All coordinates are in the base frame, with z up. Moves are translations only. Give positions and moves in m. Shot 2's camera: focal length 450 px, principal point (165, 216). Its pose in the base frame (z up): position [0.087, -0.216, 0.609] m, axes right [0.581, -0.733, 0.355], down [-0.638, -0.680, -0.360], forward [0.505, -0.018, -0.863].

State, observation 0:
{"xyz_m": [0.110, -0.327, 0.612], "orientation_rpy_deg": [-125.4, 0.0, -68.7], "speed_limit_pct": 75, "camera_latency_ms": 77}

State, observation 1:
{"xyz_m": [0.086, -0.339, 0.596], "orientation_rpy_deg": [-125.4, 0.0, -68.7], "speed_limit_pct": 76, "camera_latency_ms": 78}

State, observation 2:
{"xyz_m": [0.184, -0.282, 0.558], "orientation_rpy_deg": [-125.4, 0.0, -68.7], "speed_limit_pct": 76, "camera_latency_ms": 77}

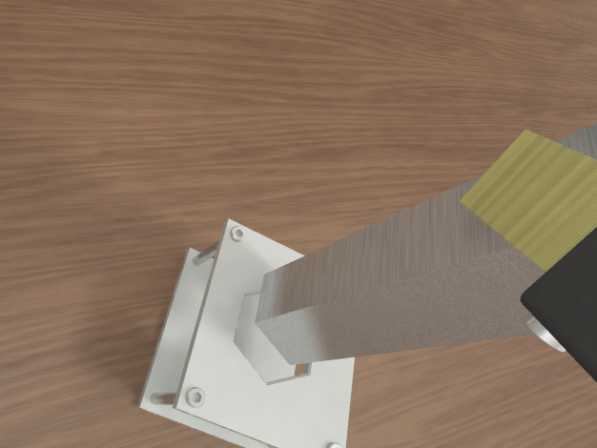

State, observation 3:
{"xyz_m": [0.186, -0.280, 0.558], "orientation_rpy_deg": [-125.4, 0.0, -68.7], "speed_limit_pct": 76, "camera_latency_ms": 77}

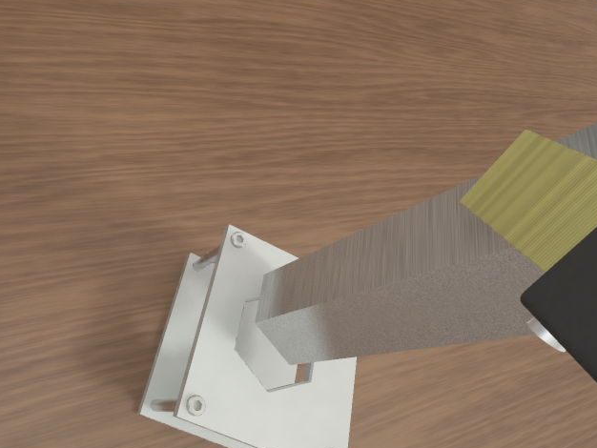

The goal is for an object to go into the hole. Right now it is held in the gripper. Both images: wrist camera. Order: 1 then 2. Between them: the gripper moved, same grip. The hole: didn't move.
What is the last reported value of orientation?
[-125.4, 0.0, -68.7]
